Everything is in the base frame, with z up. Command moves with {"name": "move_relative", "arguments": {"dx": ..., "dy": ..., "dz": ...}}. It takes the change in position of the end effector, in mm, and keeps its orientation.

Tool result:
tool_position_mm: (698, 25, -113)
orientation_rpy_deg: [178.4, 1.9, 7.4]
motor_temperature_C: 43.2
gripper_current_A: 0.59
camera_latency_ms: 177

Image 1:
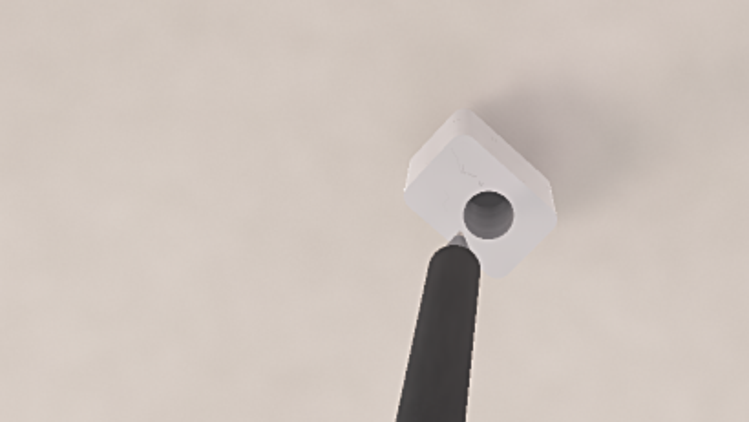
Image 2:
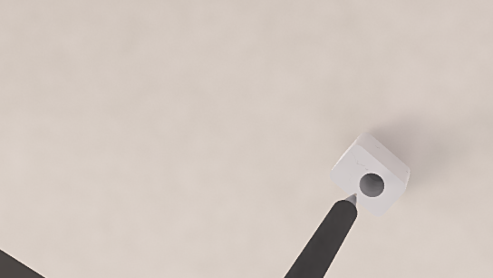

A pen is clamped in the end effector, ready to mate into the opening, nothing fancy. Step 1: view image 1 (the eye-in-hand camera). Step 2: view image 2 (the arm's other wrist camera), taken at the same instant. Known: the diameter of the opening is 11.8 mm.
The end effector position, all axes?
(698, 25, -113)

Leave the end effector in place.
{"name": "move_relative", "arguments": {"dx": 0, "dy": 0, "dz": 0}}
